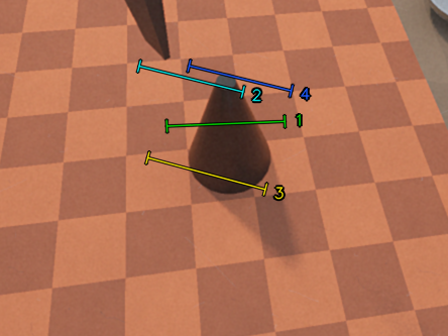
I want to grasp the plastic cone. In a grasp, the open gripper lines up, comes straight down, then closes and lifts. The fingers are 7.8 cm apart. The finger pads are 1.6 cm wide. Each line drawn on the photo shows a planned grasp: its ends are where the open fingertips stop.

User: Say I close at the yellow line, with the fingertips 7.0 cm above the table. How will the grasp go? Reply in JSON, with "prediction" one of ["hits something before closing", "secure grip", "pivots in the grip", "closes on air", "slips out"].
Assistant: {"prediction": "closes on air"}
